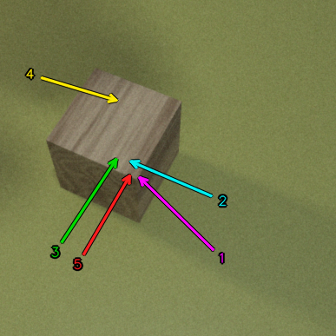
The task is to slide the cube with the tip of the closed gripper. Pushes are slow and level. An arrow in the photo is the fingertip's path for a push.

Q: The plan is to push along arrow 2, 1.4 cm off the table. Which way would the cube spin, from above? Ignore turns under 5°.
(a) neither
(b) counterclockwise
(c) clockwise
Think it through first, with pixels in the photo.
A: The push goes from [211, 195] to [131, 161].
In the photo, it goes mostly left.
The center of mass is at [117, 146]. Projected to the push's height, it's at [118, 156].
The push's line passes through the center of mass.
Pushing left, through the center of mass, slides it with almost no turn.
Answer: a
